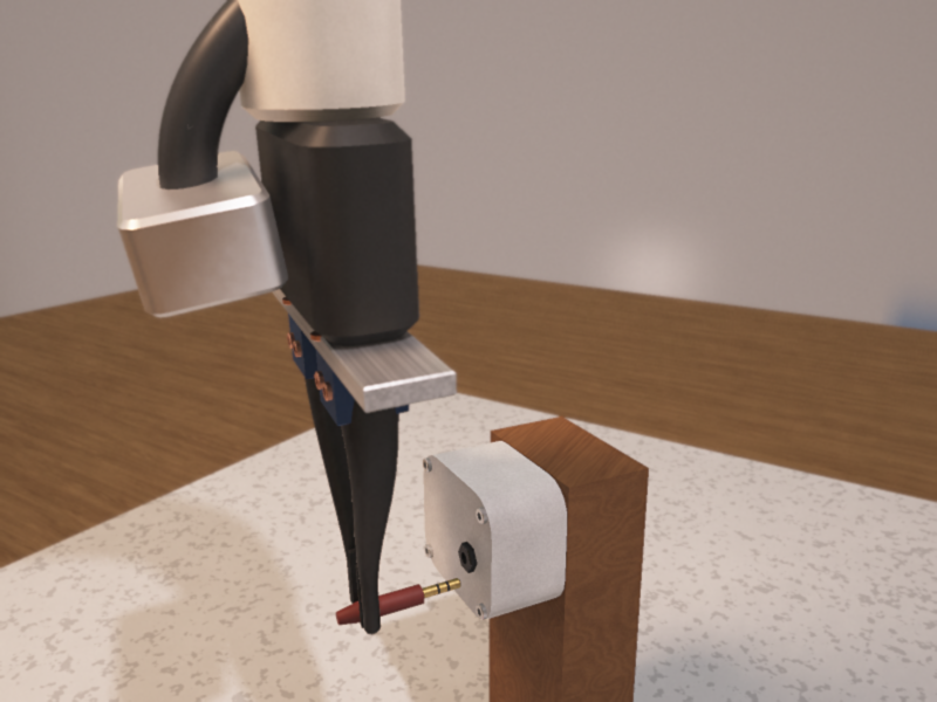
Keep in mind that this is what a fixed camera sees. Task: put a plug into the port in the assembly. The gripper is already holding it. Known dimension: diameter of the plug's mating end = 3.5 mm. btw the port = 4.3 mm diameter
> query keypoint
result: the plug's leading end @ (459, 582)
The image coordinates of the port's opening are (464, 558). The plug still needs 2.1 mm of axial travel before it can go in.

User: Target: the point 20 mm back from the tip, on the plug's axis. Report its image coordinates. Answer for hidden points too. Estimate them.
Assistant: (404, 598)
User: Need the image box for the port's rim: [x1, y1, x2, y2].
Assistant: [461, 552, 466, 564]
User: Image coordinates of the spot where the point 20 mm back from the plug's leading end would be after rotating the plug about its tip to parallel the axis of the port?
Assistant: (405, 598)
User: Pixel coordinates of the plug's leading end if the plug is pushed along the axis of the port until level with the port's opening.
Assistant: (465, 580)
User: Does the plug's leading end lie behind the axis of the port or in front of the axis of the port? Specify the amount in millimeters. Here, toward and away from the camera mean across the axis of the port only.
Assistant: 4.2 mm behind
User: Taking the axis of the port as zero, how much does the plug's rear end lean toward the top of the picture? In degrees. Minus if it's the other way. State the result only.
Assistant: 0
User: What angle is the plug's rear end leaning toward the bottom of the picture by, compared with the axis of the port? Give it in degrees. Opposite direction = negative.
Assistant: 0
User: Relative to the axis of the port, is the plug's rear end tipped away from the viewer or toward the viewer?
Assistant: away
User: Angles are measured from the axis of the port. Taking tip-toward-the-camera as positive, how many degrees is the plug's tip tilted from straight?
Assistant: 4 degrees
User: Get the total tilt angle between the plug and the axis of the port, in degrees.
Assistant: 4
